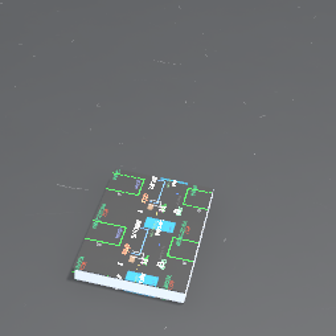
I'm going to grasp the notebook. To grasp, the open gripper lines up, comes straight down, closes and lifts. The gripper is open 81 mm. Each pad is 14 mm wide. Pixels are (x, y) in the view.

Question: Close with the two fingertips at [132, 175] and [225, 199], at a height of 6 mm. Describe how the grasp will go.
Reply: A finger hits the notebook on the way in.
